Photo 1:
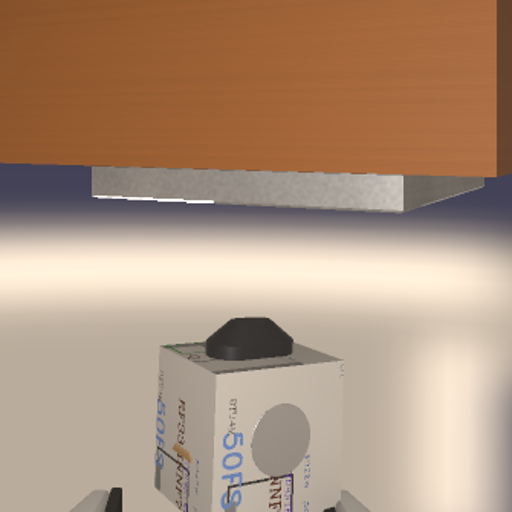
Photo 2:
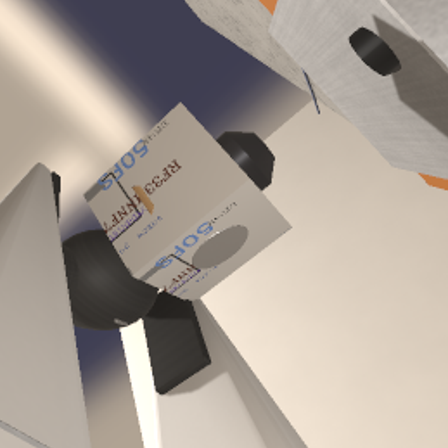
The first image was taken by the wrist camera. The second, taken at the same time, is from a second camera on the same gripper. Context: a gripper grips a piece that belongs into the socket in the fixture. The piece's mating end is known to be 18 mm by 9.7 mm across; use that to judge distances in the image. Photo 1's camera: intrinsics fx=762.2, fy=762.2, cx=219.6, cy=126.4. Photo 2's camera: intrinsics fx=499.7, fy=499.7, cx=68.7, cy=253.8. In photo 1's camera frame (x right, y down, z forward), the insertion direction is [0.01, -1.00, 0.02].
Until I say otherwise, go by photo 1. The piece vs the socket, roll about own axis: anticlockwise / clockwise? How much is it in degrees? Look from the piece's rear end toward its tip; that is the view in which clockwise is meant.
34° anticlockwise

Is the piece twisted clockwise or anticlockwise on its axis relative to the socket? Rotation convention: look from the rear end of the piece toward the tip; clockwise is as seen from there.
Anticlockwise

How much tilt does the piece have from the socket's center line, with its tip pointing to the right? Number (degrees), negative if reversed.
1

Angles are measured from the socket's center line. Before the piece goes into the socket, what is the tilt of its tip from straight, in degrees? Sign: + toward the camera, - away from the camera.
-2°

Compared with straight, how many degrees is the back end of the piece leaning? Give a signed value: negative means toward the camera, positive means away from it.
-2°

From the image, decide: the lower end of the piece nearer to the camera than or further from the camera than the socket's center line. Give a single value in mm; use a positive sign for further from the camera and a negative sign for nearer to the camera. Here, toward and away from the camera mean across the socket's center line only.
-0.2

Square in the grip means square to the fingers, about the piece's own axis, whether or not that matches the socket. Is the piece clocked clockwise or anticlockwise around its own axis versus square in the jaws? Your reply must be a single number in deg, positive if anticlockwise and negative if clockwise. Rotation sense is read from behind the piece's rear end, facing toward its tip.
-29
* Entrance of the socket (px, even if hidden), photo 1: (252, 196)
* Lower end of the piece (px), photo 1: (250, 319)
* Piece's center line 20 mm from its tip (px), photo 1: (247, 425)
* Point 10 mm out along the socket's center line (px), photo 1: (251, 247)
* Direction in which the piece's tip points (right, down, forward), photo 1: [0.03, -1.00, 0.06]
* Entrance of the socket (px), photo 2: (373, 52)
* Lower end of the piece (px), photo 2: (264, 145)
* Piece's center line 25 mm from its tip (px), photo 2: (168, 226)
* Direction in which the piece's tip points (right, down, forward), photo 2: [0.70, -0.63, -0.34]
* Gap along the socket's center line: 23.8 mm
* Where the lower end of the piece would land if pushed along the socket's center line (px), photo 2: (373, 53)
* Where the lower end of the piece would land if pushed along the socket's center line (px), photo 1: (252, 196)
